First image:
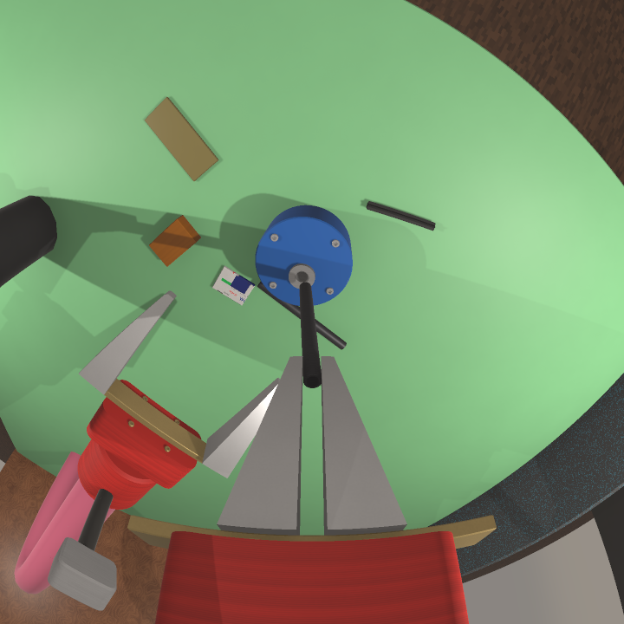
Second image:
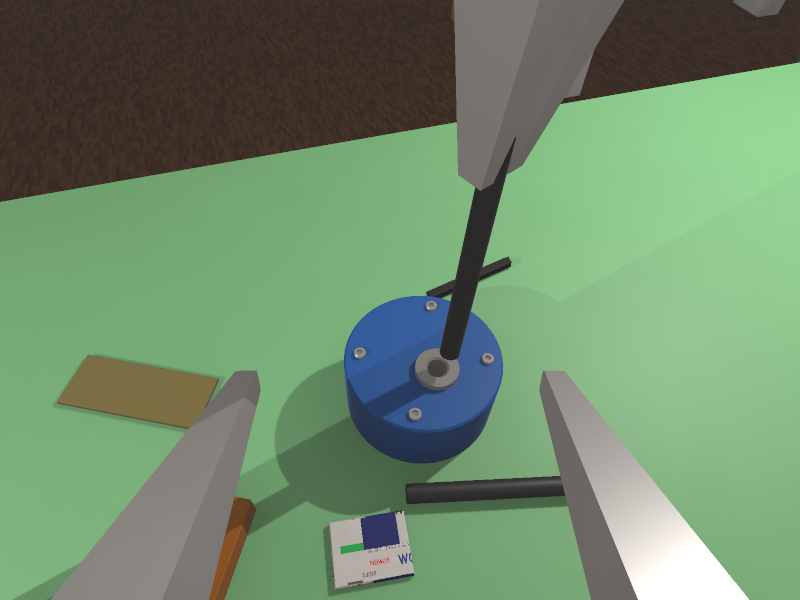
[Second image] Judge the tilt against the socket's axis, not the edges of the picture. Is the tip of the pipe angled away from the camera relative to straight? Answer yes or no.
no
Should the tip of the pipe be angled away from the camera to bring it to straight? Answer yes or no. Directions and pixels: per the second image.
yes
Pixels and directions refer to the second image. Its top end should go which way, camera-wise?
Toward the camera.
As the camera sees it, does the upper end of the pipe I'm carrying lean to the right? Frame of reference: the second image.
Yes
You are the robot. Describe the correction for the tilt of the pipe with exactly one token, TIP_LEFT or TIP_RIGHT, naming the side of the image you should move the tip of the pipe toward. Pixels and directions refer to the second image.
TIP_RIGHT
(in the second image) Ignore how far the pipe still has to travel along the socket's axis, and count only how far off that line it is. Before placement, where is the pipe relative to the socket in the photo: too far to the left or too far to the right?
It's too far to the right.
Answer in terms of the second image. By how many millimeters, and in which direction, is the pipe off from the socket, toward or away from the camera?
1.8 mm away from the camera
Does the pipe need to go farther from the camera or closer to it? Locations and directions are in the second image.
Closer to the camera, by 1.8 mm.
